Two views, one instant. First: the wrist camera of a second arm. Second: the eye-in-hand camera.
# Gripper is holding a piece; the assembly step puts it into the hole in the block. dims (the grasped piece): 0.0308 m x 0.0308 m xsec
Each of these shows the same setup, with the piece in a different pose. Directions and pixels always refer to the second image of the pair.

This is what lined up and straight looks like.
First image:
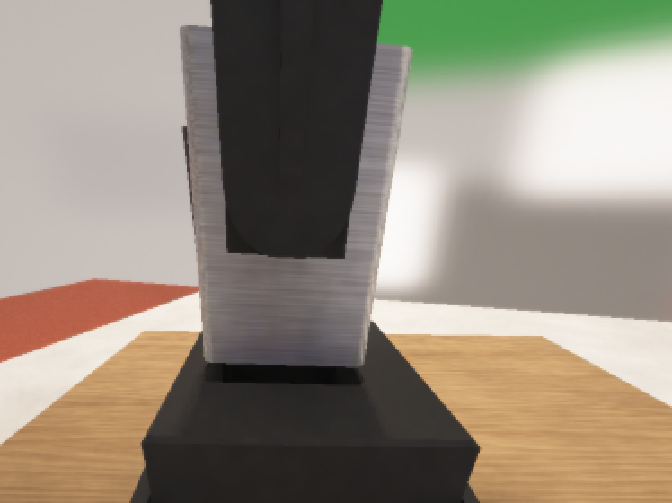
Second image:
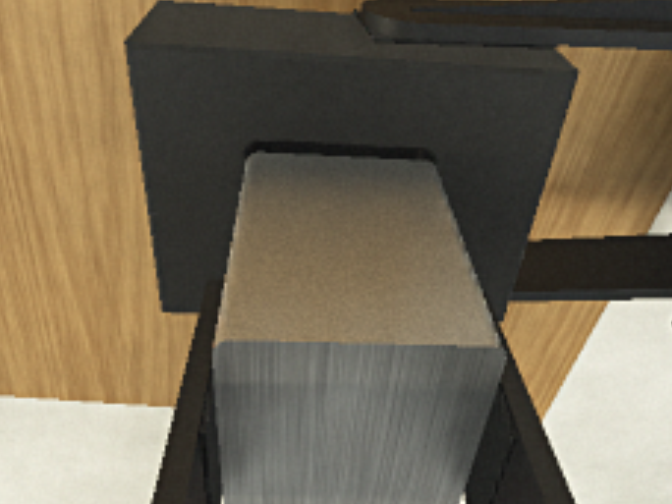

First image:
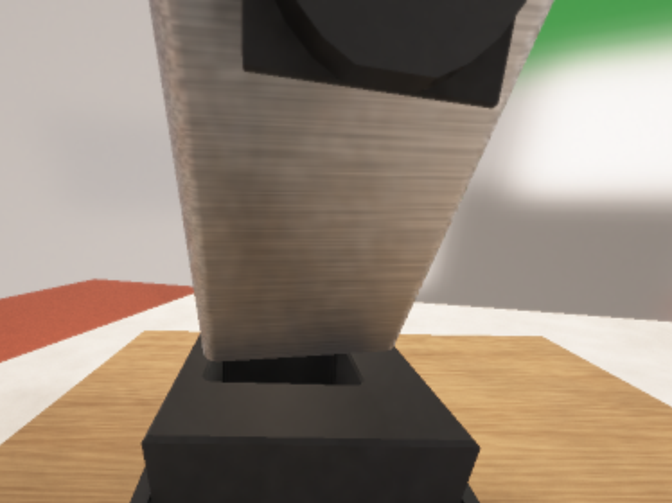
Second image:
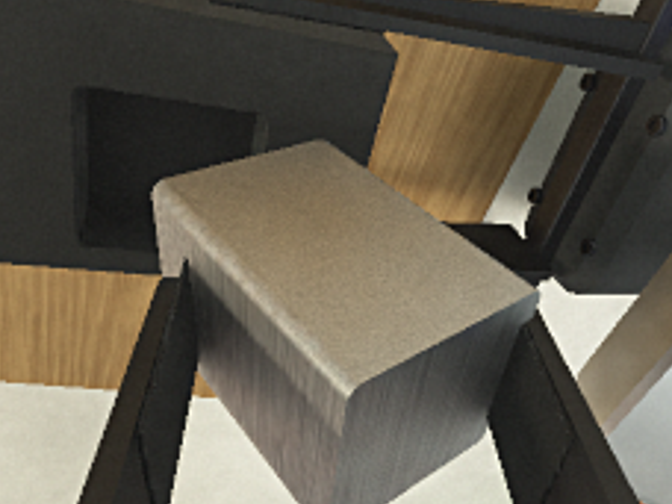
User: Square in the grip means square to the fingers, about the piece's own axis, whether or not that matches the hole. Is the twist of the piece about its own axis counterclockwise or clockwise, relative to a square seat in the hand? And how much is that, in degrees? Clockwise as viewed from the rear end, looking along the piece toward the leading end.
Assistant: clockwise, 1 degree
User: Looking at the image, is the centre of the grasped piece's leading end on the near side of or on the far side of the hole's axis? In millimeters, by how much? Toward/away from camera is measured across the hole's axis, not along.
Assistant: far side, 1 mm
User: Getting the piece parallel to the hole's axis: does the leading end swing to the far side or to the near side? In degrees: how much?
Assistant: far side, 2 degrees
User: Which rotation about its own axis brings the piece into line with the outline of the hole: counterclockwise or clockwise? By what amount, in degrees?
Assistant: clockwise, 9 degrees
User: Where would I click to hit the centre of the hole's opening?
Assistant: x=169, y=184
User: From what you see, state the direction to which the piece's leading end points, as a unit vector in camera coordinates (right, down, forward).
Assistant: [-0.61, -0.57, 0.56]

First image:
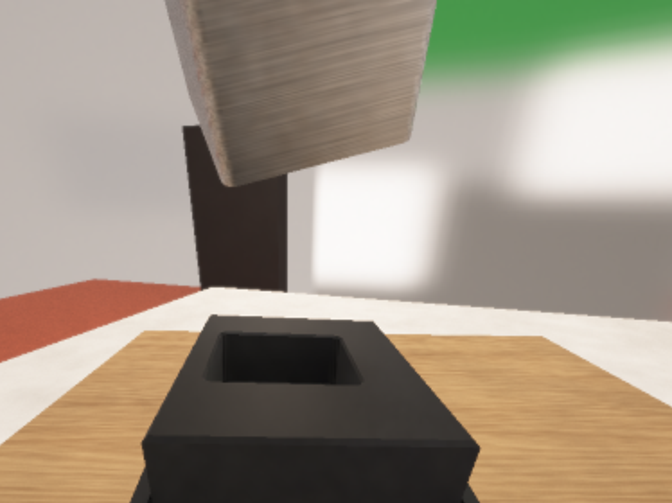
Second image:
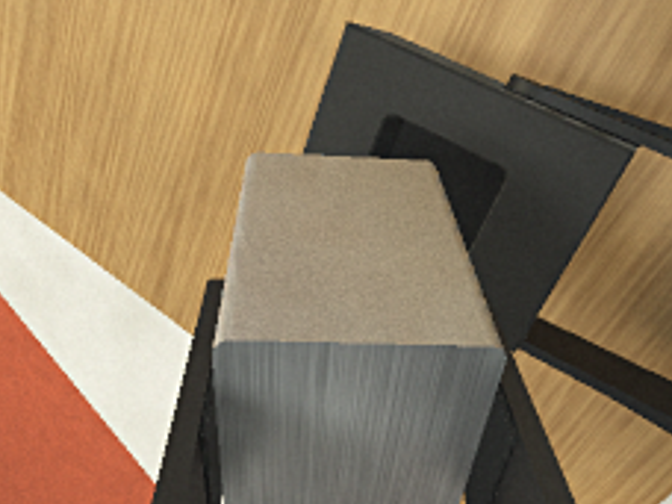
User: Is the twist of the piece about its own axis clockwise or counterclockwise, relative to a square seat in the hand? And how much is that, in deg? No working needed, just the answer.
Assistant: 0 degrees
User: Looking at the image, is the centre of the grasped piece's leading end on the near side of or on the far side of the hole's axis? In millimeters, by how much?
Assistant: 0 mm
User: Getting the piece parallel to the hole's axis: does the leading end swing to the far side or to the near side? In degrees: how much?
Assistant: near side, 17 degrees
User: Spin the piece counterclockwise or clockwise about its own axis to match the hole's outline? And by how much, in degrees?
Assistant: clockwise, 14 degrees
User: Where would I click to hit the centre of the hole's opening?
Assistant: x=418, y=204
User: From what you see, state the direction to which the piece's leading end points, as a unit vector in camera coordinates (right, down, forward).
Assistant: [-0.05, -0.62, 0.78]
